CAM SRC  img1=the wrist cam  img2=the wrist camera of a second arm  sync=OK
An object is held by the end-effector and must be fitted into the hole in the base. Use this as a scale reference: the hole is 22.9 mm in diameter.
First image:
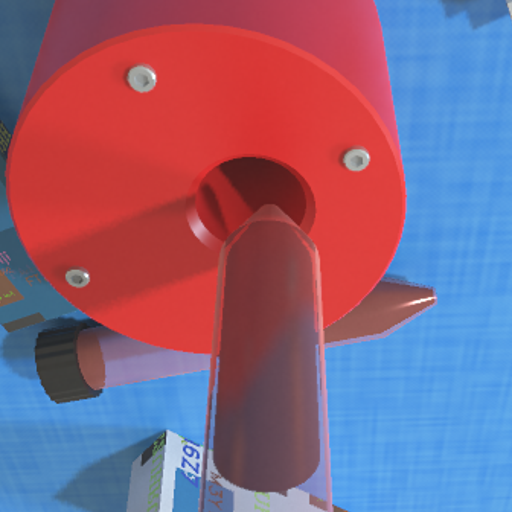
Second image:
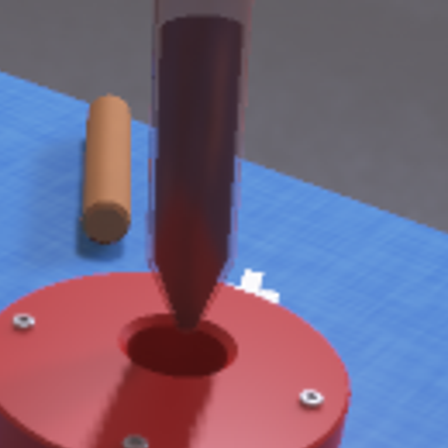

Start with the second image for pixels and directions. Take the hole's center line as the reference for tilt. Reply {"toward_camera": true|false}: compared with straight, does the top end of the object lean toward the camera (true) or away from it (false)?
{"toward_camera": false}
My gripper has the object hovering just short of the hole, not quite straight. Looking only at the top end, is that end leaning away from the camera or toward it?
Away from the camera.
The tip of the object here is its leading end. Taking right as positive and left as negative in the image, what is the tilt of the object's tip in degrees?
5°
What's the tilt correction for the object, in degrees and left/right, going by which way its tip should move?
5° left
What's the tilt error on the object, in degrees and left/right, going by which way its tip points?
5° right
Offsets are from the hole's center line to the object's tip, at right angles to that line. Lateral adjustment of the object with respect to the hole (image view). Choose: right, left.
Left
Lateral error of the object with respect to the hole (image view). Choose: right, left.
Right
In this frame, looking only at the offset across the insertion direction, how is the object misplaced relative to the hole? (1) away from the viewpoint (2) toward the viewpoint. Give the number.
1
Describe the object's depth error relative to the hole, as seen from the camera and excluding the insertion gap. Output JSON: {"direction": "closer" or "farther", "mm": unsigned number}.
{"direction": "farther", "mm": 4}
